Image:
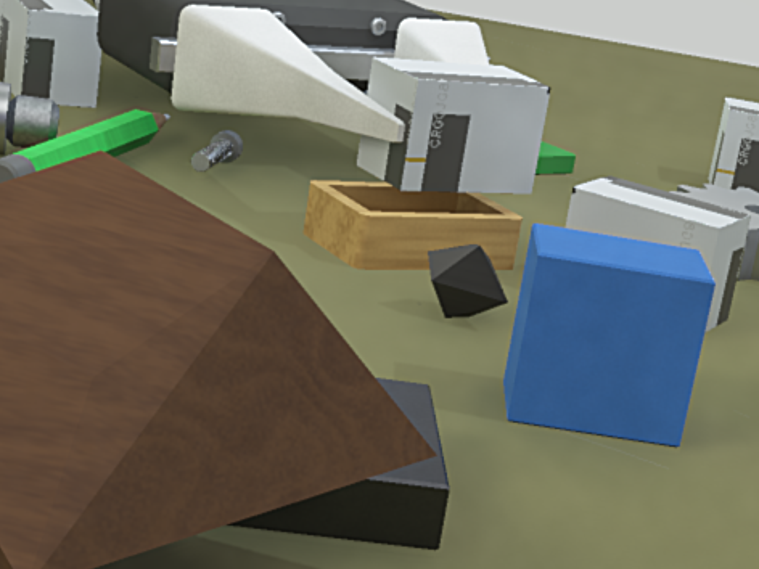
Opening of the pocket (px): (416, 199)
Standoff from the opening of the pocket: 6.1 mm
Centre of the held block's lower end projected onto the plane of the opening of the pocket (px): (440, 201)
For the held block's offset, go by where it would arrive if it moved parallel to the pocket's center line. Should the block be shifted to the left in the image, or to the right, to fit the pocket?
It should be shifted to the left.
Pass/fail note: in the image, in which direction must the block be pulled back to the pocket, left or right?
Left
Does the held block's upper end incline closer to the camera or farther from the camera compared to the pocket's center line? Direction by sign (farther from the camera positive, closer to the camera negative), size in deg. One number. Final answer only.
0
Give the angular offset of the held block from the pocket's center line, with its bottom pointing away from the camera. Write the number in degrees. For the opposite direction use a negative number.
0
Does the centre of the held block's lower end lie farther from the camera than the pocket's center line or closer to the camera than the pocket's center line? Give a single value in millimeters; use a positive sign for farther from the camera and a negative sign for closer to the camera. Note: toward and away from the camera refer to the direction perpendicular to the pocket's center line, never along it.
2.7
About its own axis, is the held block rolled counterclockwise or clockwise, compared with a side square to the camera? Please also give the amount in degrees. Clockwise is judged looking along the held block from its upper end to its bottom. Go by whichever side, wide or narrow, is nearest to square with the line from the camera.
Counterclockwise, 33°
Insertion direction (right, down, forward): [-0.17, 0.92, 0.35]
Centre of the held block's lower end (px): (444, 179)
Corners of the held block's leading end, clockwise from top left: (356, 165), (484, 169), (531, 194), (400, 190)
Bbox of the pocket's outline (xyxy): [327, 184, 505, 214]
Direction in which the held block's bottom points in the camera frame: [-0.17, 0.92, 0.35]
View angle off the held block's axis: 77°
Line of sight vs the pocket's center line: 77°
